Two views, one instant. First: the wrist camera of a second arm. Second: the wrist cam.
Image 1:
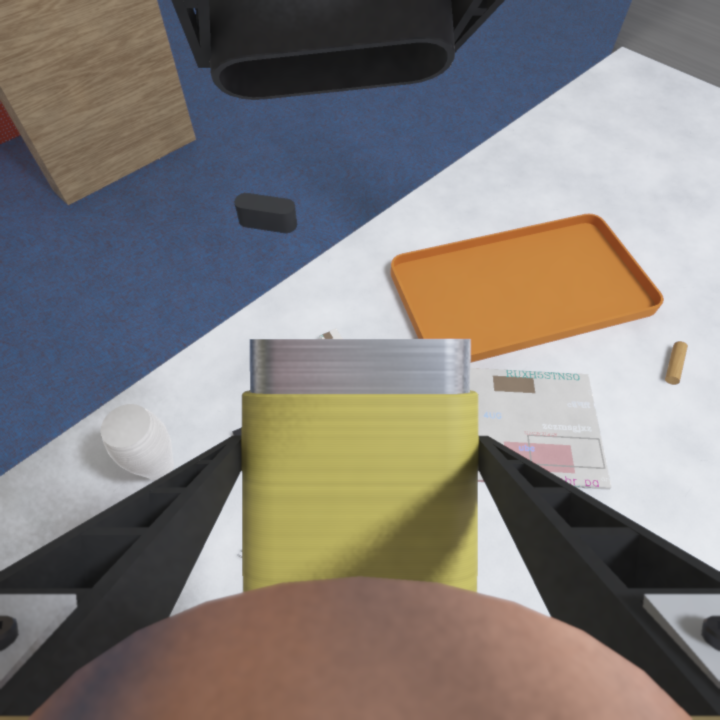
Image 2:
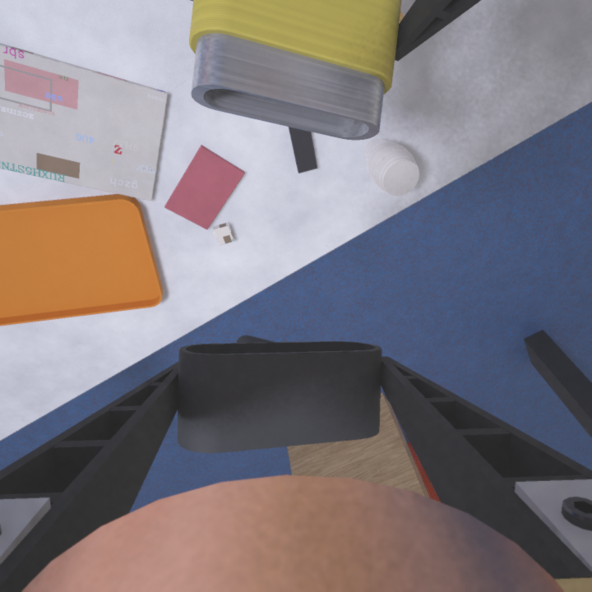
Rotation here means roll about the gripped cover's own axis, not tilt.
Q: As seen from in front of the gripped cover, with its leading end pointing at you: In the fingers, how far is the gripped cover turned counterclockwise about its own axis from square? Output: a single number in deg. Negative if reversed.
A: 17
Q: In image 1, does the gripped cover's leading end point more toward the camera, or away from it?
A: toward
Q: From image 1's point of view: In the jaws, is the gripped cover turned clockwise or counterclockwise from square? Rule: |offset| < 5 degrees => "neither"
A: counterclockwise
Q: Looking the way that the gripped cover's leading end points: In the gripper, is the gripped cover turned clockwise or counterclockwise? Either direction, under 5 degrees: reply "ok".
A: clockwise
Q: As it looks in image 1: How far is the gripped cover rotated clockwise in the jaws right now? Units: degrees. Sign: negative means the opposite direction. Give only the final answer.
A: -17
